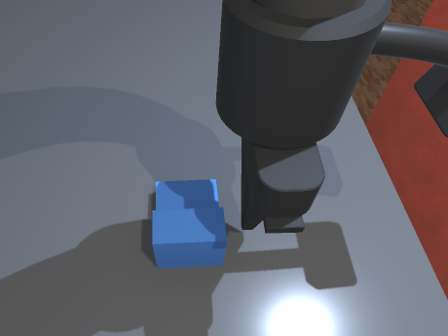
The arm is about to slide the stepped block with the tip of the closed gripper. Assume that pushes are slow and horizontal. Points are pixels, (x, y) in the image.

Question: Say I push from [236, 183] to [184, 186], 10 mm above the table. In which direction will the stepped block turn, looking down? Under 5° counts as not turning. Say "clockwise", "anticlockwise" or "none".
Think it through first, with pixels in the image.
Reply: In the image, it goes mostly left.
The center of mass is at [188, 226].
The push's line passes above the center of mass.
Pushing left, above the center of mass, turns it counterclockwise.
Answer: anticlockwise
